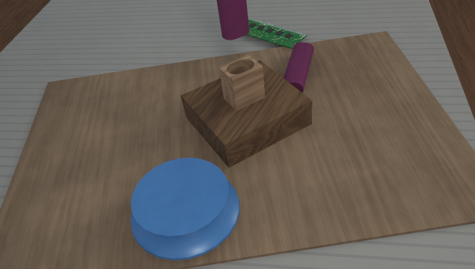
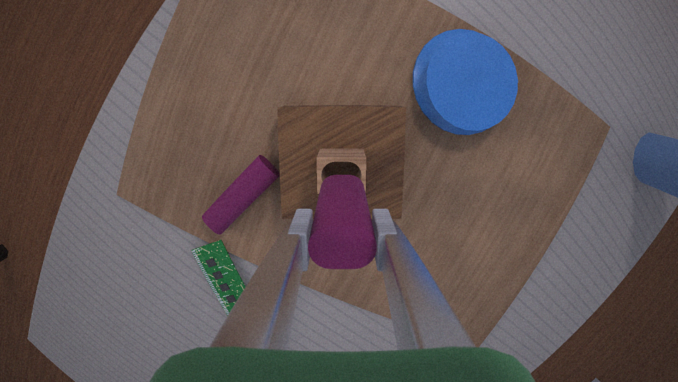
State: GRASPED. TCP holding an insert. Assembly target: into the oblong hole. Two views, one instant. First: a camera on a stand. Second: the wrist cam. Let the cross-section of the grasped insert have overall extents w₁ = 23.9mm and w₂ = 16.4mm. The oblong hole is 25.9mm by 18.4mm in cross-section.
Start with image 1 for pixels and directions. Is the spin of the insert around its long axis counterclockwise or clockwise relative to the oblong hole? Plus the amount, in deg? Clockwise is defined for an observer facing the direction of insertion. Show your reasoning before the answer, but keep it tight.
Across its leading end, its midline runs from (223, 38) to (247, 28)
Matched to the oblong hole, that would run from (223, 38) to (247, 28)
So it's rolled about 0°
Final answer: 0 deg

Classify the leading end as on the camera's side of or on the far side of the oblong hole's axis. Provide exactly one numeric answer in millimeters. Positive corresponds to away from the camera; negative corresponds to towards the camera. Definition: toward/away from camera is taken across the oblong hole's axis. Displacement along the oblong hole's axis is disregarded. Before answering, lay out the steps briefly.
Image 1: leading end at (235, 33), oblong hole at (240, 66)
Image 2: leading end at (342, 189), oblong hole at (341, 175)
Let g be the gap along the axis, d the offset away from image 1's camera, and s the offset to the right in image 1
s ≈ -0.5 mm
In image 1 it looks 27.6 mm out along the axis: 0.83 g + 0.56 d = 27.6
In image 2 it looks 7.5 mm out along the axis: 0.23 g + 0.87 d - 0.43 s = 7.5
Solving: g = 33.6 mm, d = -0.5 mm
Final answer: -0.5

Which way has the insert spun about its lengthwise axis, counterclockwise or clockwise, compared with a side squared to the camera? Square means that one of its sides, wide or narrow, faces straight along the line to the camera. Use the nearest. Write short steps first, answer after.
Across its leading end, its midline runs from (223, 38) to (247, 28)
Square to the camera, that would run from (221, 35) to (249, 31)
So it's rolled about 28° counterclockwise
Final answer: Counterclockwise
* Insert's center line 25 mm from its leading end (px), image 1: (232, 5)
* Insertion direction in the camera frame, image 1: [0.10, 0.72, 0.69]
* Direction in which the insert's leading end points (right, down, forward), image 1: [0.10, 0.72, 0.69]
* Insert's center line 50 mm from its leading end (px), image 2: (342, 221)
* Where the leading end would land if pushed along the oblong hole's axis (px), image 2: (342, 175)
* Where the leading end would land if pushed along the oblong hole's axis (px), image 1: (239, 67)

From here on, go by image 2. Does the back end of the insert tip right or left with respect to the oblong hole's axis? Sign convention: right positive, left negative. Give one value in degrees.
0
